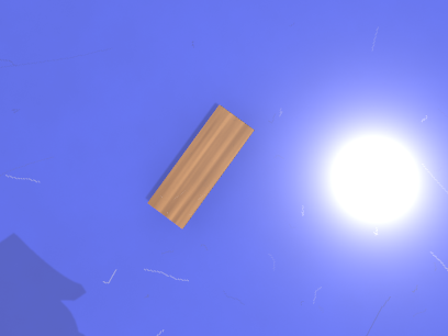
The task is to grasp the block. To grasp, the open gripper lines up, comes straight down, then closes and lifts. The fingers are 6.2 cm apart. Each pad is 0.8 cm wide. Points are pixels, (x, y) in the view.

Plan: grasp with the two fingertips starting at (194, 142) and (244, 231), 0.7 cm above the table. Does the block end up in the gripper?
No
